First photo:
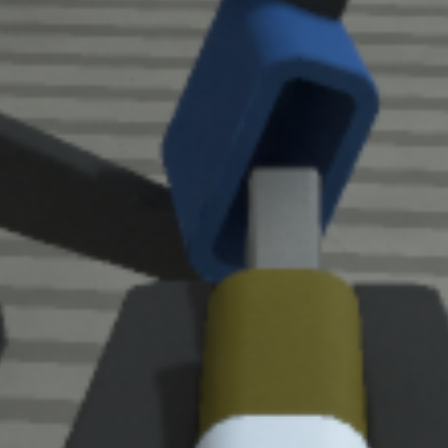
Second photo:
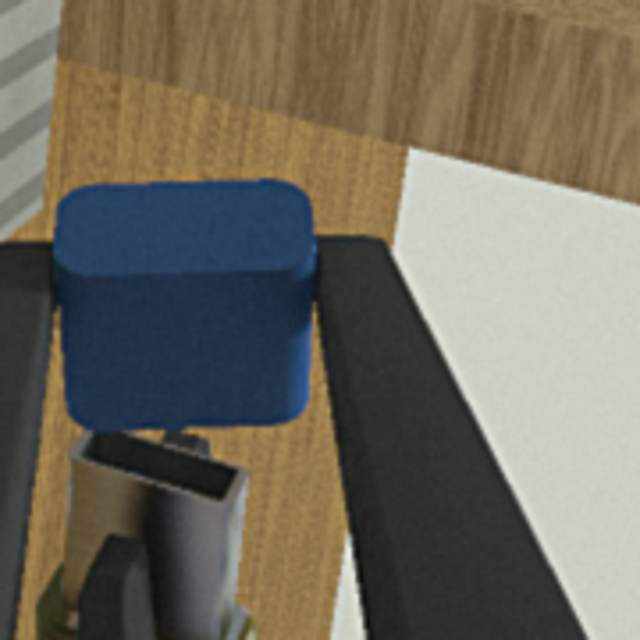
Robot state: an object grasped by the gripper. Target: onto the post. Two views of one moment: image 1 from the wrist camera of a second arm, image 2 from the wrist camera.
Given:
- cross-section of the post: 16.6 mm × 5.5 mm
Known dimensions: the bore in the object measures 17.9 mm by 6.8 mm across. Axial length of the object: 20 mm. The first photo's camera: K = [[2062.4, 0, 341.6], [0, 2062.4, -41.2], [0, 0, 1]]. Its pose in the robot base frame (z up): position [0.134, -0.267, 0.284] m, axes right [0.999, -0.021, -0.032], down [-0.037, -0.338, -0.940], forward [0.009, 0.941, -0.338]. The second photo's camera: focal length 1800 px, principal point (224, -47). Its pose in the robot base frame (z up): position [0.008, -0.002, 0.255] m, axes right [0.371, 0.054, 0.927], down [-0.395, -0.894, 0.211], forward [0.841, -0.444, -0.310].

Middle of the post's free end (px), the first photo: (283, 261)
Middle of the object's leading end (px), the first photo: (283, 178)
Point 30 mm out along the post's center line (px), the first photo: (285, 100)
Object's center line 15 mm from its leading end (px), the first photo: (255, 106)
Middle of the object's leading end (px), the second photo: (186, 383)
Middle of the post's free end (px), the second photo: (159, 463)
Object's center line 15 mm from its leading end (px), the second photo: (184, 267)
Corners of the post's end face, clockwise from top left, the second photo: (89, 420), (251, 469), (232, 508), (66, 456)
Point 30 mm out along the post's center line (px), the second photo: (180, 200)
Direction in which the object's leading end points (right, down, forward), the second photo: [0.00, 0.81, 0.59]
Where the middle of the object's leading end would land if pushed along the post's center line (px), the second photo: (179, 469)
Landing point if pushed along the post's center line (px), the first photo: (283, 239)
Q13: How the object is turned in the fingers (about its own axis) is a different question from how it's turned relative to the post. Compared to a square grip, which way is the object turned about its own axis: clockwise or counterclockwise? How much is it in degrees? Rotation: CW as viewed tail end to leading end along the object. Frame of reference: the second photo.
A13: 1° counterclockwise
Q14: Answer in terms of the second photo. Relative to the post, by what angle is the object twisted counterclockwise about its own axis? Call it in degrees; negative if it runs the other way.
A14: +22
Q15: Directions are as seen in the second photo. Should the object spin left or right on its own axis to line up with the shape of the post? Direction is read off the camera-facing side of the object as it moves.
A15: Left
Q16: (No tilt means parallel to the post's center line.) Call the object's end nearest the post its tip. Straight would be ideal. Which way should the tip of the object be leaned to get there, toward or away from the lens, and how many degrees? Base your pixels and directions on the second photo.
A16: Toward the lens, 9°
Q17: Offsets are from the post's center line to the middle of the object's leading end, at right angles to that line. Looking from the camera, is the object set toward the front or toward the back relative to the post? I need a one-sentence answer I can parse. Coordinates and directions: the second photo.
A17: It is set toward the front.
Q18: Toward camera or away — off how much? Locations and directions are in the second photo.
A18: 1 mm toward the camera.
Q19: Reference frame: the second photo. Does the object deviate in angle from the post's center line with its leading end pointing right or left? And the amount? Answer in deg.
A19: 4° right
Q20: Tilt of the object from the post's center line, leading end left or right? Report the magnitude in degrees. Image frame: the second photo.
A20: 4° right
